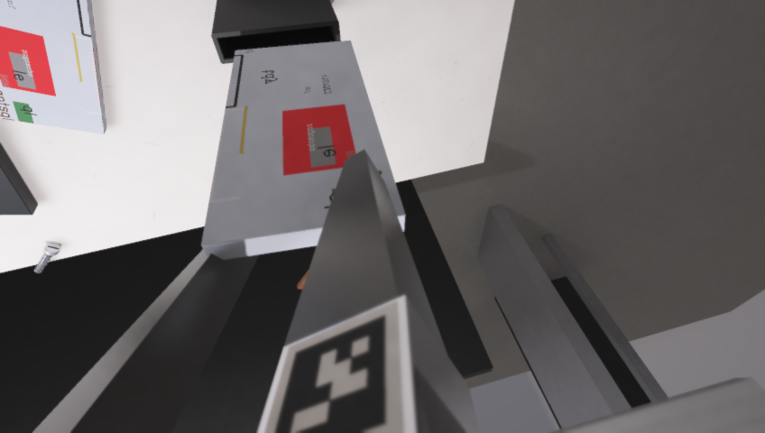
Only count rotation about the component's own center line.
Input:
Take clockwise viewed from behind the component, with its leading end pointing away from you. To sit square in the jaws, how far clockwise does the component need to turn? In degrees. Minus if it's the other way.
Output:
-27.4

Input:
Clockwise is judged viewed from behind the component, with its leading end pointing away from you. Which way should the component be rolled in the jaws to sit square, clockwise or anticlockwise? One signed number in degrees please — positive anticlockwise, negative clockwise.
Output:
27.4

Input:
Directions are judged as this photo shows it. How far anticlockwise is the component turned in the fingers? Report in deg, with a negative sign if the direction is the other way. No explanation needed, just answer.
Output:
-27.4

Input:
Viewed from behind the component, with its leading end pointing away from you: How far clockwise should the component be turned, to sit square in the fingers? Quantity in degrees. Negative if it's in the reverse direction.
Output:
-27.4
